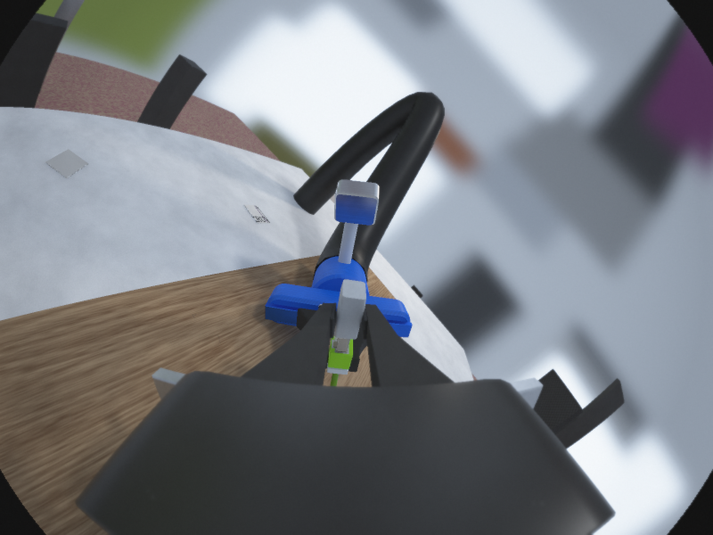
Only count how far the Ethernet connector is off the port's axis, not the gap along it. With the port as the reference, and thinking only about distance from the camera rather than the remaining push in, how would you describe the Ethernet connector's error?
Closer to the camera than the target
